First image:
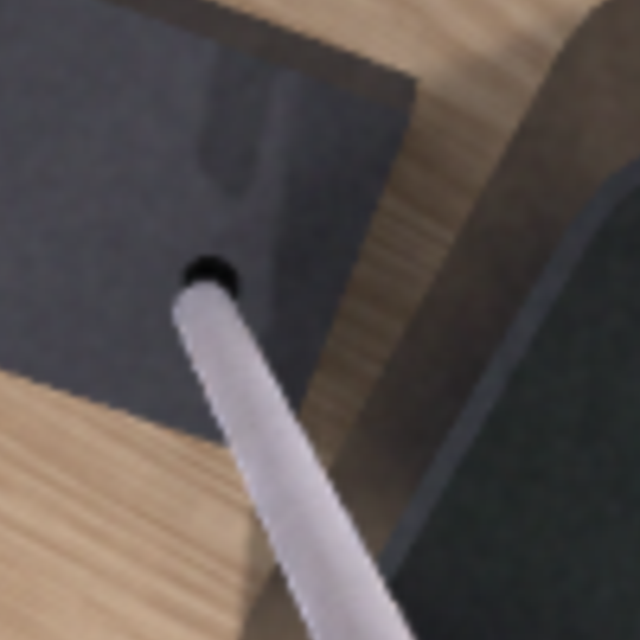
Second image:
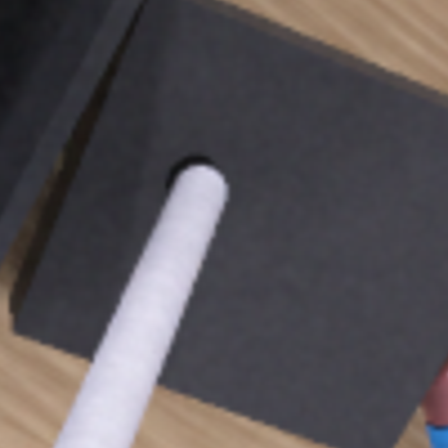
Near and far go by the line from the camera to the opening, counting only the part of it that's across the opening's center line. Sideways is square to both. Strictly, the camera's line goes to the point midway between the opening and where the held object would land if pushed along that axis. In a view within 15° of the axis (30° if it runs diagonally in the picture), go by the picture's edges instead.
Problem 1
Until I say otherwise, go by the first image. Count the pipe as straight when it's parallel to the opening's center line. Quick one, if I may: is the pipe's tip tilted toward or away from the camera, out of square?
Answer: Away
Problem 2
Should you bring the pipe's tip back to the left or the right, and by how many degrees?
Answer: The right, 13°
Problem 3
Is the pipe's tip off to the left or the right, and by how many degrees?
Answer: The left, 13°
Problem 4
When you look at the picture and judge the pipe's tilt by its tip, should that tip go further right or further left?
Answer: The tip should go further right.
